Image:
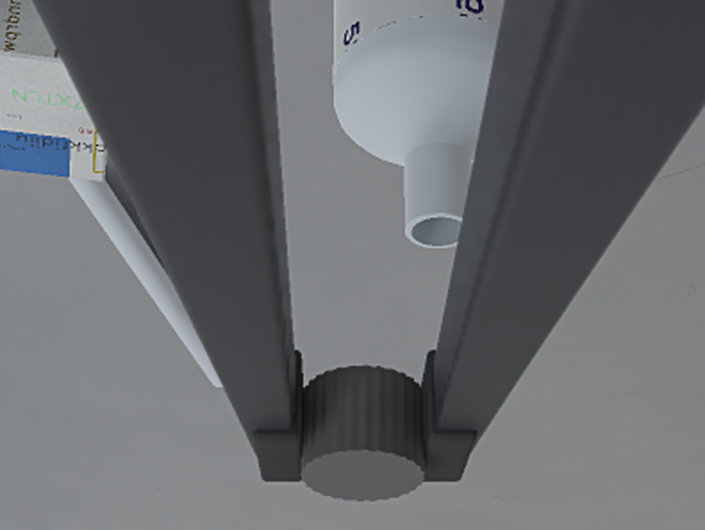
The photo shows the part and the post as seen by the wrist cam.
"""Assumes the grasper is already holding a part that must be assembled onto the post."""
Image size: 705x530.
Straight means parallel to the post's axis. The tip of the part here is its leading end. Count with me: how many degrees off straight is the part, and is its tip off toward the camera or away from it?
5 degrees, away from the camera.
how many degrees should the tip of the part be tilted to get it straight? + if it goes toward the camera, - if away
+5°
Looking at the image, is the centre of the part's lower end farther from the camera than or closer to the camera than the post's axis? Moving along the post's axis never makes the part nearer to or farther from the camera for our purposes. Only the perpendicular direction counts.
closer
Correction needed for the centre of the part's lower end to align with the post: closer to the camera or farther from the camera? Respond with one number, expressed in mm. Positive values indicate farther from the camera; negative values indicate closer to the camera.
15.8
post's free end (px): x=439, y=231
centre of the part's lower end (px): x=363, y=394
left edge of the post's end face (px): x=405, y=232
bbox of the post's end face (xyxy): [405, 213, 473, 249]
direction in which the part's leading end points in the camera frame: [0.02, -0.89, 0.45]
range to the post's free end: 19.2 cm
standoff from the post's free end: 33.3 mm
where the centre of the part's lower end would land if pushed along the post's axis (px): x=363, y=173
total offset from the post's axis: 19.1 mm
